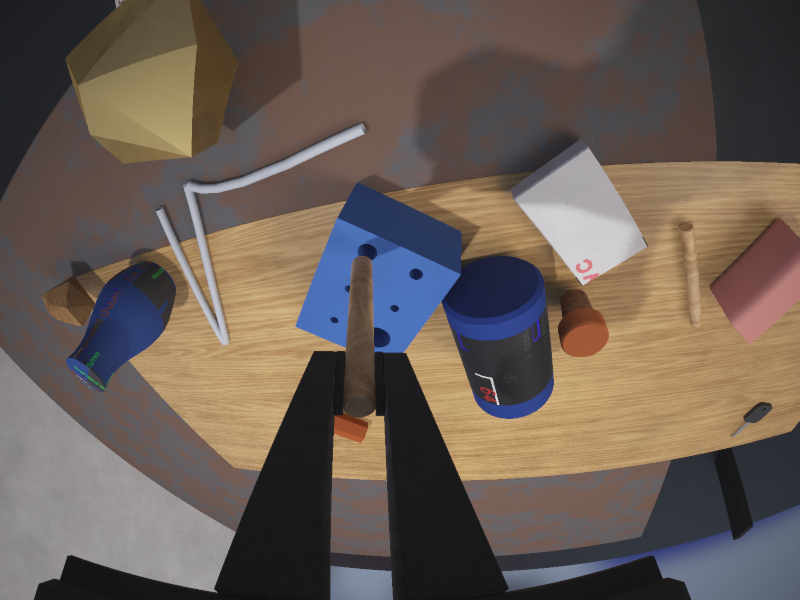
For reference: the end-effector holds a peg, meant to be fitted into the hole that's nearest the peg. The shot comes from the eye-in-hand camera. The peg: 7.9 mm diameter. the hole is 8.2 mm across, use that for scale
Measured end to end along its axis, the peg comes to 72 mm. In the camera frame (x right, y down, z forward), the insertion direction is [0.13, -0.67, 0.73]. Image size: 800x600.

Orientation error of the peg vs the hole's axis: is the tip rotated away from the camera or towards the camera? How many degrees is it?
11° away
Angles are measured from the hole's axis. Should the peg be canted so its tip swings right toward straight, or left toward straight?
Right
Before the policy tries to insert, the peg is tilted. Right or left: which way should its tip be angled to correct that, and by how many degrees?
Right, 8 degrees
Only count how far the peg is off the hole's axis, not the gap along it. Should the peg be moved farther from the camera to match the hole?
Yes
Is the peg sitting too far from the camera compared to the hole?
No
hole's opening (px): [367, 252]
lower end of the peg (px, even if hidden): [362, 264]
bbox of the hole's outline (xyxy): [357, 243, 377, 260]
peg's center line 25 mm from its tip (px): [361, 300]
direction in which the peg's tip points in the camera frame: [-0.07, -0.57, 0.82]
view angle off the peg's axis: 28°
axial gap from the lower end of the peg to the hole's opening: 0.010 m
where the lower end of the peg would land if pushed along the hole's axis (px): [367, 250]
